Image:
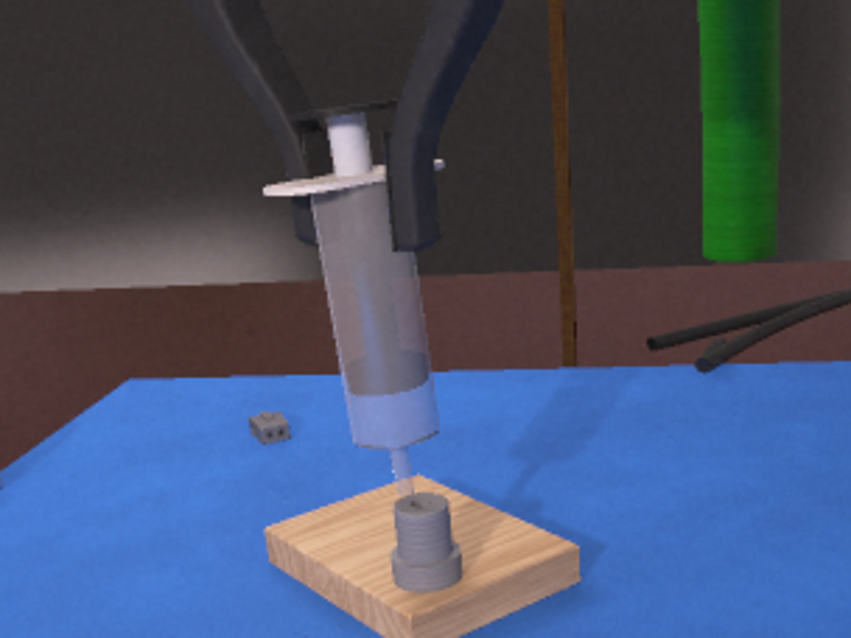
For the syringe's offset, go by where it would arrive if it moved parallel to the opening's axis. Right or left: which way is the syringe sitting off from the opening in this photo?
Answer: left
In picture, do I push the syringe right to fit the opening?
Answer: Yes
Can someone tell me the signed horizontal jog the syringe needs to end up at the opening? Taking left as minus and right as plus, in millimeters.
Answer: +3 mm
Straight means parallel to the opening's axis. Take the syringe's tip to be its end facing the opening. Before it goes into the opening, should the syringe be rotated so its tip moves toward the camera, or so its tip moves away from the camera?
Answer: It should be rotated so its tip moves away from the camera.
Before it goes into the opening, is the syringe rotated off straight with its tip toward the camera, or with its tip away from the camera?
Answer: It's rotated with its tip toward the camera.
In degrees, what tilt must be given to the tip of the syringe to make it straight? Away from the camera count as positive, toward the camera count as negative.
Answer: +3°
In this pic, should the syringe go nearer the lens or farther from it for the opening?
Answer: Nearer
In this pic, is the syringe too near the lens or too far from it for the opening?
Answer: Too far
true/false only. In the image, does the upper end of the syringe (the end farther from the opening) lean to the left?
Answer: true
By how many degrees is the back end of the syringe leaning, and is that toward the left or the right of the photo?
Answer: 3°, toward the left.
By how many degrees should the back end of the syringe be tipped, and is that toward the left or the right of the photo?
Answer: 3°, toward the right.
